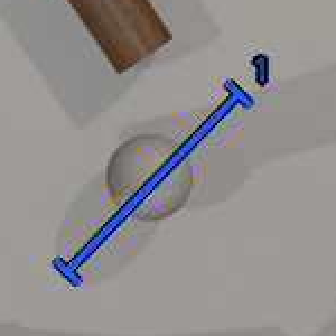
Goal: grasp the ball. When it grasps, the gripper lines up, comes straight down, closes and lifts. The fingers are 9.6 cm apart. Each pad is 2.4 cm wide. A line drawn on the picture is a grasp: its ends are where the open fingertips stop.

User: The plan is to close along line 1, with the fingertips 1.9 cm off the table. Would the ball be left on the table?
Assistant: No.
